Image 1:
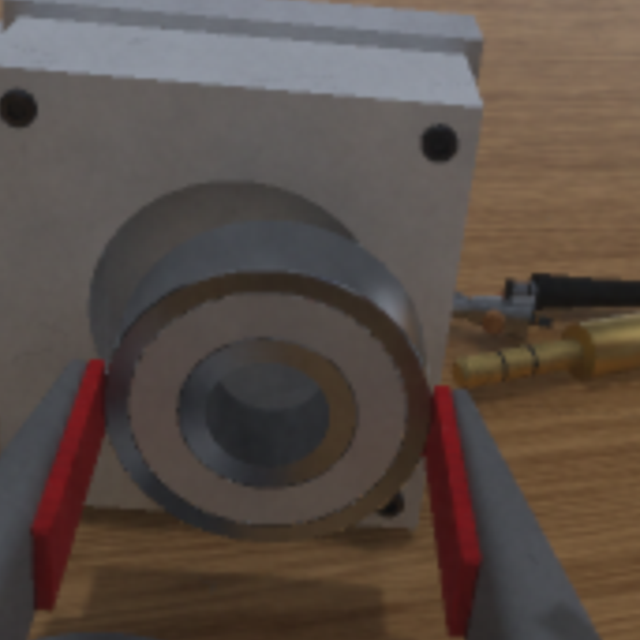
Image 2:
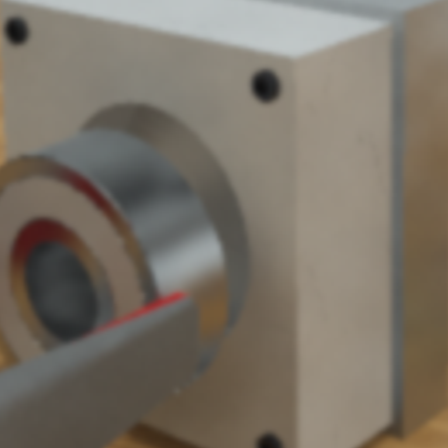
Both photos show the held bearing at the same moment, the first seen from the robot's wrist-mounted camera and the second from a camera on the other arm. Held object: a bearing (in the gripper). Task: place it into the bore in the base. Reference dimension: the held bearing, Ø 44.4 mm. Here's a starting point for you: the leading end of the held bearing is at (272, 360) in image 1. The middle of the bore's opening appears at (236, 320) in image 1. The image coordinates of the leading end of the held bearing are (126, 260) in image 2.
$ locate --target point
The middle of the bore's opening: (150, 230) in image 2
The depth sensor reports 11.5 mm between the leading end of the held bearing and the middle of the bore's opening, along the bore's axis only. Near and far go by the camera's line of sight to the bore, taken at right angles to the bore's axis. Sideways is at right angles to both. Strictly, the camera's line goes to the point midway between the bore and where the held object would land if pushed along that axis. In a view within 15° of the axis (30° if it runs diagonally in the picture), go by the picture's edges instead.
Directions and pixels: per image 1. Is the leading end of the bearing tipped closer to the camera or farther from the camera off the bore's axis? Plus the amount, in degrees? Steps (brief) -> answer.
If it were straight, the bearing would be seen about 30° from end-on
It's seen about 31° from end-on
Its back end leans 31 - 30 = 1° farther from the camera, so its leading end points closer to the camera
Answer: 1° closer
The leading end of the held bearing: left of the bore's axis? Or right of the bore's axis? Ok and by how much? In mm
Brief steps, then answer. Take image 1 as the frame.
Leading end at (272, 360), bore at (236, 320)
Gap along the axis ≈ 11.5 mm
Pushed straight in, it lands at (274, 323)
Its miss has a component of 38.3 px right
Scale that way ≈ 6.56 px/mm
Offset = 38.3 / 6.56 = 5.8 mm
Answer: 5.8 mm right
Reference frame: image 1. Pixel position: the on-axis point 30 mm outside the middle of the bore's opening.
(222, 426)
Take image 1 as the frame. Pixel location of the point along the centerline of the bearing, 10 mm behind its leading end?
(268, 398)
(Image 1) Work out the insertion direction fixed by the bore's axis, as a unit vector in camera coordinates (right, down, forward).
[0.01, -0.51, 0.86]
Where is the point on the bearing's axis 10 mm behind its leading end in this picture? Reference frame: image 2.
(81, 282)
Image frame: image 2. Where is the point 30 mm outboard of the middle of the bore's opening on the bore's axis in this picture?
(15, 289)
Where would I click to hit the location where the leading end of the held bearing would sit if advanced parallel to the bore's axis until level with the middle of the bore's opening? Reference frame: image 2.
(175, 238)
